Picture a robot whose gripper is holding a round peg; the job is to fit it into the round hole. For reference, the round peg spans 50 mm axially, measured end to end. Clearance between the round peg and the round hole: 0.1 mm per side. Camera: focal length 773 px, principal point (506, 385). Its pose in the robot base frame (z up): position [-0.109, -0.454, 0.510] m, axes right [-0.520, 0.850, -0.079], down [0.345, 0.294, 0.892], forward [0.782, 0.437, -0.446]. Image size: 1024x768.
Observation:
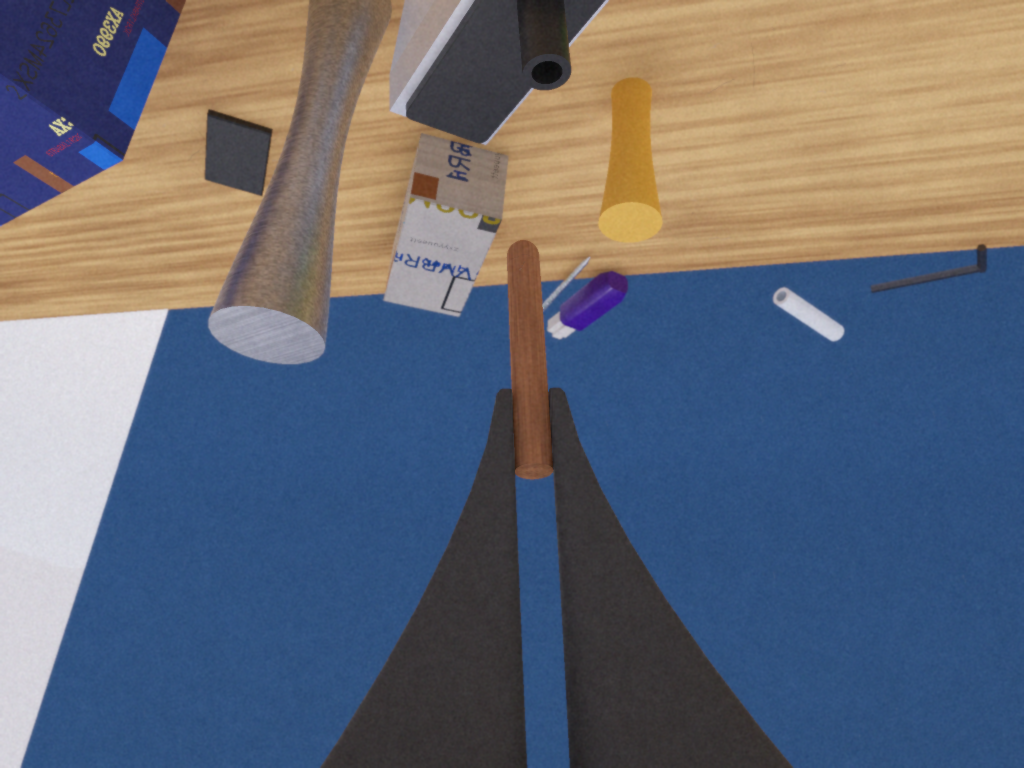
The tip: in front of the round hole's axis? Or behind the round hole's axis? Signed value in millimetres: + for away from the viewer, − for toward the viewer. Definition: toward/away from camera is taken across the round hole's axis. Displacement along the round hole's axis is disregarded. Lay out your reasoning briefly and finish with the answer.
Tip at (522, 244), round hole at (547, 72)
Gap along the axis ≈ 41.0 mm
Pushed straight in, it lands at (510, 83)
Its miss has a component of 7.0 px away from the viewer
Scale that way ≈ 3.38 px/mm
Offset = 7.0 / 3.38 = 2.1 mm
So: 2.1

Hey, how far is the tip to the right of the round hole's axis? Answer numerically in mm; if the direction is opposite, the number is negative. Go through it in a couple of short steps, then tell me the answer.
Tip at (522, 244), round hole at (547, 72)
Gap along the axis ≈ 41.0 mm
Pushed straight in, it lands at (510, 83)
Its miss has a component of 37.3 px to the left
Scale that way ≈ 4.6 px/mm
Offset = 37.3 / 4.6 = 8.1 mm
So: -8.1

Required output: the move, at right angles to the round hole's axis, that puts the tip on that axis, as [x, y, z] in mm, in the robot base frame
[-6.5, 5.2, -0.8]

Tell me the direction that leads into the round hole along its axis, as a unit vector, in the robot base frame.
[0.00, -0.16, -0.99]

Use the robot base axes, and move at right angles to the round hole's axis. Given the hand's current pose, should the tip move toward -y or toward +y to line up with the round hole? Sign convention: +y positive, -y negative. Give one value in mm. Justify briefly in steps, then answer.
Move to the right ≈ 8.1 mm, along [-0.60, 0.79, -0.13]
Move away from the viewer ≈ -2.1 mm, along [0.80, 0.59, -0.09]
y: 8.1 × 0.79 + -2.1 × 0.59 = 5.2 mm
So: 5.2

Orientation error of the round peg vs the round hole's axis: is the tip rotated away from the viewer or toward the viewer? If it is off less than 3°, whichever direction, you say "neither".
away

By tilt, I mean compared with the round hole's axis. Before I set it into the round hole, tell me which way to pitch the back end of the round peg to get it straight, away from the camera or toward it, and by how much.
Away from the camera by 9°

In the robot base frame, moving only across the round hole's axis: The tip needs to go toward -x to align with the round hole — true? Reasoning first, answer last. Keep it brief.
Move to the right ≈ 8.1 mm, along [-0.60, 0.79, -0.13]
Move away from the viewer ≈ -2.1 mm, along [0.80, 0.59, -0.09]
x: 8.1 × -0.6 + -2.1 × 0.8 = -6.5 mm
So: yes

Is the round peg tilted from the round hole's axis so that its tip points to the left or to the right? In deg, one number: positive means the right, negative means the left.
1

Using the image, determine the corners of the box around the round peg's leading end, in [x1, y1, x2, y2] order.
[515, 239, 529, 249]

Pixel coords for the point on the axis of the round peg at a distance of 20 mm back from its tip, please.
(526, 326)

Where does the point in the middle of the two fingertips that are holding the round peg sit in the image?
(530, 393)

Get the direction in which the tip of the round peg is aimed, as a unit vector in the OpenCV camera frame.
[-0.03, -0.86, 0.52]

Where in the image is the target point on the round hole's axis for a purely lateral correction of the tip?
(562, 234)
